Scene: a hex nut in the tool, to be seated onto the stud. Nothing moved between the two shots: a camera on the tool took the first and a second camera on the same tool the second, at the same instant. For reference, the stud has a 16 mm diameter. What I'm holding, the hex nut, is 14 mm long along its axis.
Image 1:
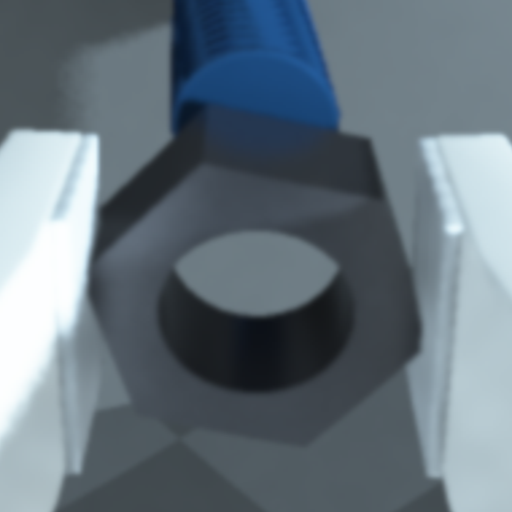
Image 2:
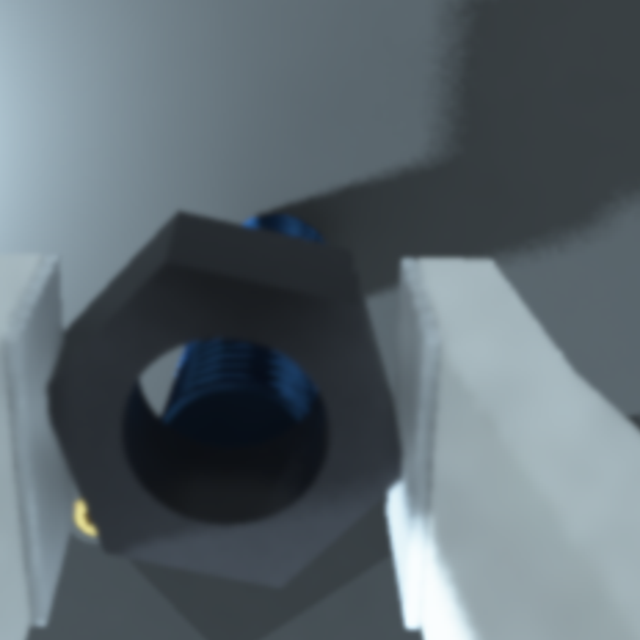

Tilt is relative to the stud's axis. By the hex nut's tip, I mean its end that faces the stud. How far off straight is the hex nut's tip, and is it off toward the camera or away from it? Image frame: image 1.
2°, away from the camera

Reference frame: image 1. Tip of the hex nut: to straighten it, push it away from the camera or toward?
Toward

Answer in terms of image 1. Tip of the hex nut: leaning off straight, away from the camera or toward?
Away

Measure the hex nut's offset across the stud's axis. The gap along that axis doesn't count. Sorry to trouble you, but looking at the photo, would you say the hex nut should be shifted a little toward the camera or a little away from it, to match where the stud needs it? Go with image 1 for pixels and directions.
toward

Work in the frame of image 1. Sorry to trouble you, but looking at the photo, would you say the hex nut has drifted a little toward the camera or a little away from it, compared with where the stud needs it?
away

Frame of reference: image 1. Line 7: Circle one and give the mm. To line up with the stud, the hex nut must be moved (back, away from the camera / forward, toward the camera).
Forward, toward the camera, 10.6 mm

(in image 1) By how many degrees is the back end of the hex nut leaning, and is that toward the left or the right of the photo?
3°, toward the left.

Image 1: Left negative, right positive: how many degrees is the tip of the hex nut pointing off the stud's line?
3°

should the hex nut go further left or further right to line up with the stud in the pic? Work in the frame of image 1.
further right

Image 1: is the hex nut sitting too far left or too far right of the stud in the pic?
too far left

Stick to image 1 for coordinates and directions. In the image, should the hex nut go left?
No
